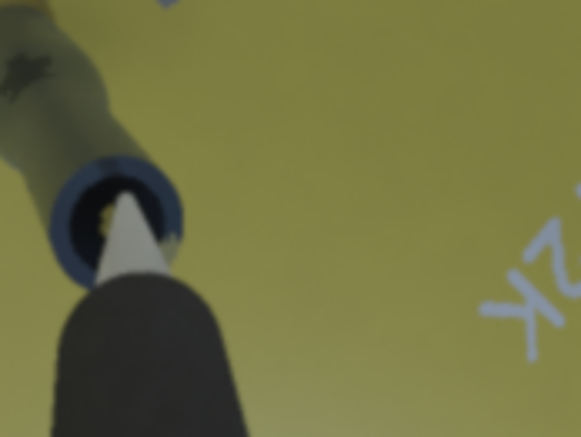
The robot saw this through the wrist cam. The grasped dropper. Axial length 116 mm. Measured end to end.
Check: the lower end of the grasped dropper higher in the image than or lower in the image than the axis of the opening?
higher
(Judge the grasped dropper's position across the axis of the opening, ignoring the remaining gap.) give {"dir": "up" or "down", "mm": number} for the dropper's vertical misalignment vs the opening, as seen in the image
{"dir": "up", "mm": 2.6}
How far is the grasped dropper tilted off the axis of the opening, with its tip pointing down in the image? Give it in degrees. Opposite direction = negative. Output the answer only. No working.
-1
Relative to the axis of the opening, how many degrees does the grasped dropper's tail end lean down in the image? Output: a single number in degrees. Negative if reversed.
1
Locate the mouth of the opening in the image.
[117, 225]
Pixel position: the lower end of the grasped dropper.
[126, 202]
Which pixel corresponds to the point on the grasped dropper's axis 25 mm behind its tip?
[133, 276]
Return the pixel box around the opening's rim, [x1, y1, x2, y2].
[68, 175, 165, 275]
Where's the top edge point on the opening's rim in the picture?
[117, 175]
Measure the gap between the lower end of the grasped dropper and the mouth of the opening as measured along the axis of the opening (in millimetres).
2.2
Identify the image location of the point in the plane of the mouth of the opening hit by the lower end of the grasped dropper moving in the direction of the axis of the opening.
[122, 197]
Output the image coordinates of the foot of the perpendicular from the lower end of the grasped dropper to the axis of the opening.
[120, 230]
